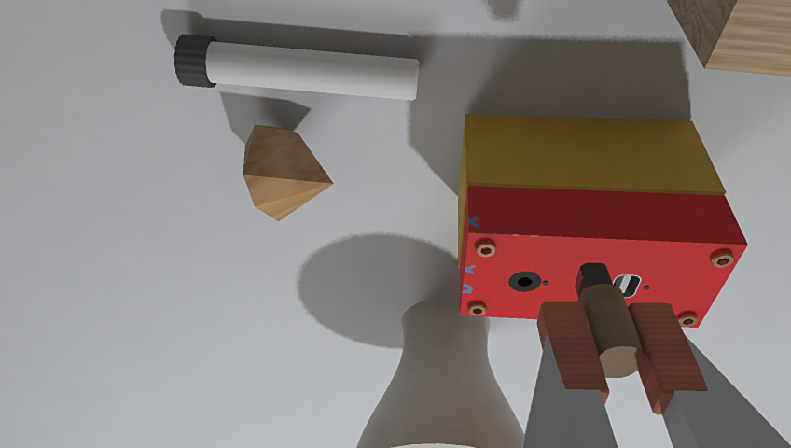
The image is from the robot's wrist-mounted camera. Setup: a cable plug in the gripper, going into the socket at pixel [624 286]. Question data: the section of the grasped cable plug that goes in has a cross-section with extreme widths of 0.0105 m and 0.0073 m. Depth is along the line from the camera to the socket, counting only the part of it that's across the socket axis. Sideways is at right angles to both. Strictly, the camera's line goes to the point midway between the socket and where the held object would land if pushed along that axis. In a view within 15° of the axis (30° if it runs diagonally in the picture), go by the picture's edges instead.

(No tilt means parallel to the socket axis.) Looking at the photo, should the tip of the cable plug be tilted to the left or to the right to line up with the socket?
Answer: To the right.
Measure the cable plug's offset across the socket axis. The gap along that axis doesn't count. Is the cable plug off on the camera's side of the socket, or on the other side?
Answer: the camera's side
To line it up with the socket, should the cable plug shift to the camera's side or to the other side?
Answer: the other side
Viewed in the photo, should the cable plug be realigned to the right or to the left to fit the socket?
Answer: Right
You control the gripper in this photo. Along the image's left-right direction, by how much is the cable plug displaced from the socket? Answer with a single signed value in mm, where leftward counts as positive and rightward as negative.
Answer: +8.6 mm
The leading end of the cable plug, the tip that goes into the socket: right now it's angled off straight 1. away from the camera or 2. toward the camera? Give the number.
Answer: 1
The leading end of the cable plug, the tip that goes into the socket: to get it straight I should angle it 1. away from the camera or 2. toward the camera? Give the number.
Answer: 2
